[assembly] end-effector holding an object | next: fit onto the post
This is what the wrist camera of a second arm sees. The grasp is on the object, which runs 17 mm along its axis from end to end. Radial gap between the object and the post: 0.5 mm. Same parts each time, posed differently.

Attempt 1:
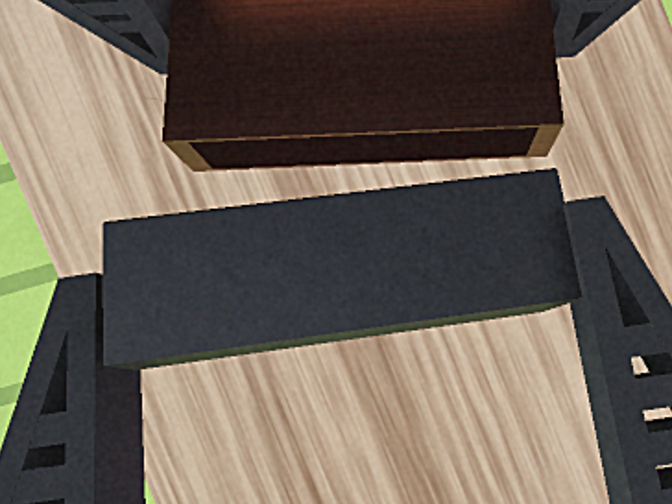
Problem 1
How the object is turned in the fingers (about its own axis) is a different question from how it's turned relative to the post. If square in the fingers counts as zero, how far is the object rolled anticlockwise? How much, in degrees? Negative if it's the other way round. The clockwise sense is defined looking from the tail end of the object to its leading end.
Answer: -9
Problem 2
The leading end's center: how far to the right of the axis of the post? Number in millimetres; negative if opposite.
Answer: -4
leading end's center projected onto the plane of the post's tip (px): [335, 146]

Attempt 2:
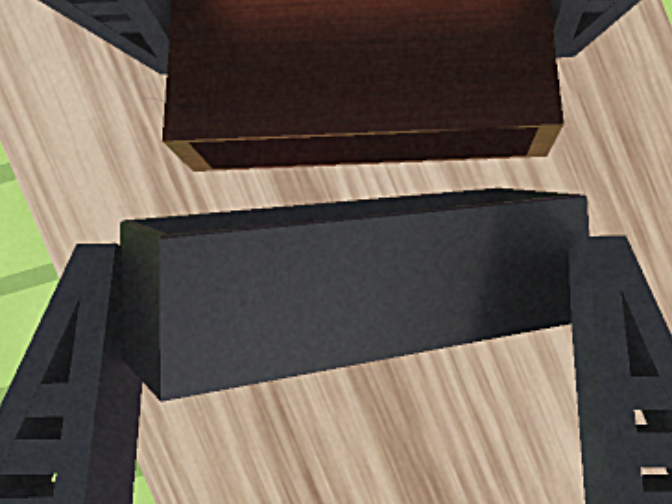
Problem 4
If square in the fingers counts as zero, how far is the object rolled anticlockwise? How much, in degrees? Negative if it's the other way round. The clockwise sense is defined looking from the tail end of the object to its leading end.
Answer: -30
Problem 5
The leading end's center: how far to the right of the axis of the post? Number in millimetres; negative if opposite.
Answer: -1
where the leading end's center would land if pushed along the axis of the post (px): [362, 132]

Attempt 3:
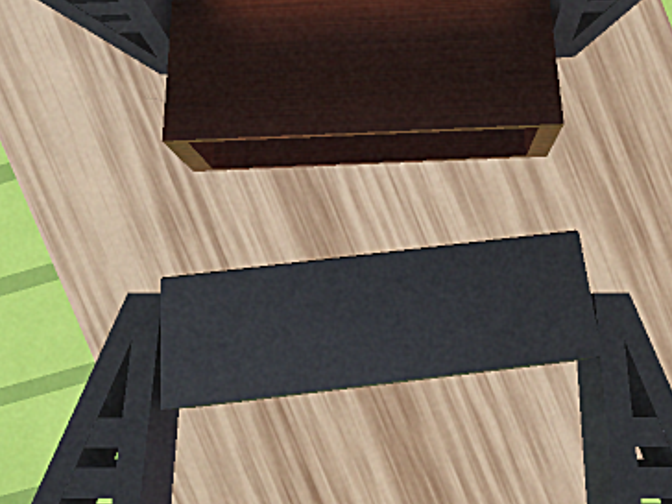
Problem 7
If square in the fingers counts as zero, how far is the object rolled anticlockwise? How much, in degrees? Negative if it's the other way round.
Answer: 0
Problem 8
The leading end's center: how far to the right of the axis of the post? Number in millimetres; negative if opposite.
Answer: 1
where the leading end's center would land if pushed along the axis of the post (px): [371, 166]

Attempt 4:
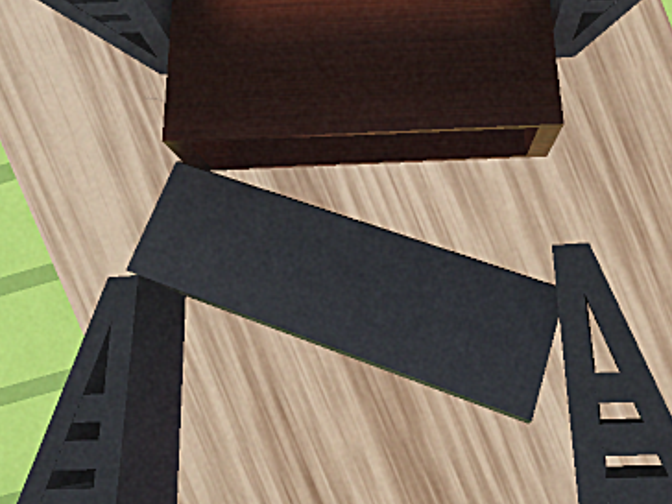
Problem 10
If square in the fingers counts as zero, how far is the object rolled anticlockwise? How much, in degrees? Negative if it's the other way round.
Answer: -7
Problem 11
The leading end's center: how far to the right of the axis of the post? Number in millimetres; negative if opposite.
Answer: 0
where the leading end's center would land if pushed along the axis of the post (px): [369, 163]
